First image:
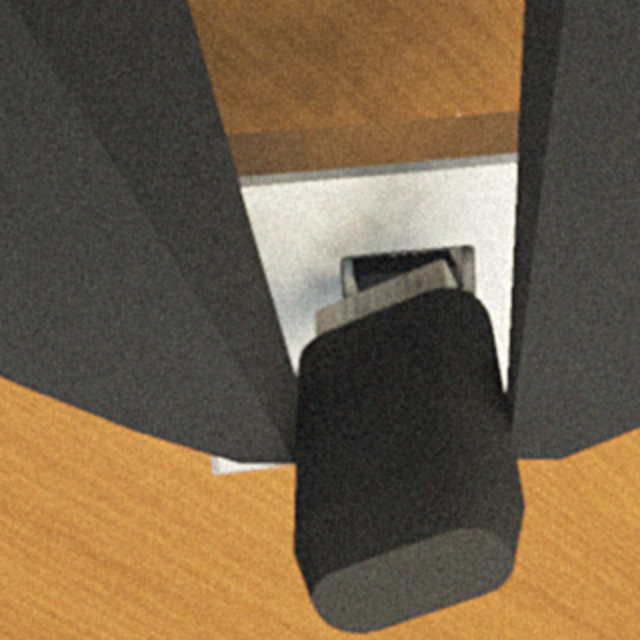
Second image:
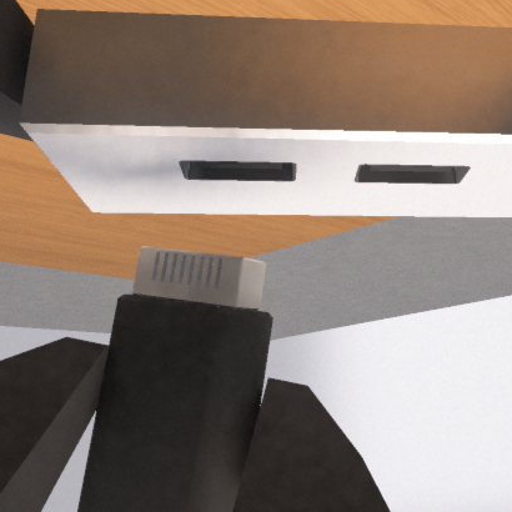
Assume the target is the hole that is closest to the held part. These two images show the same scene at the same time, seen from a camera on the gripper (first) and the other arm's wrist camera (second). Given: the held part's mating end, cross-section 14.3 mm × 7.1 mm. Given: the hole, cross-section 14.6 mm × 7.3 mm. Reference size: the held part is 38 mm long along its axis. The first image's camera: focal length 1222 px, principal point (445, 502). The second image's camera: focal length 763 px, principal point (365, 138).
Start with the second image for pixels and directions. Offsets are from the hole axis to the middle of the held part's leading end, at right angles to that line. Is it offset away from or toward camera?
Toward

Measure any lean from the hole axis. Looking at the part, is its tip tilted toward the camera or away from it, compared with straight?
toward

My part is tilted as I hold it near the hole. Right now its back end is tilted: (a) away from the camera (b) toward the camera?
a

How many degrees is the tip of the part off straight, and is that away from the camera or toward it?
10°, toward the camera

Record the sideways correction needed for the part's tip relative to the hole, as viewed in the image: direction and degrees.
Left, 6°

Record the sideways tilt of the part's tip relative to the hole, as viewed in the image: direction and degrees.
Right, 6°

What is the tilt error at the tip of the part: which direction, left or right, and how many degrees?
Right, 6°

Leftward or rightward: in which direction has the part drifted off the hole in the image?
Leftward
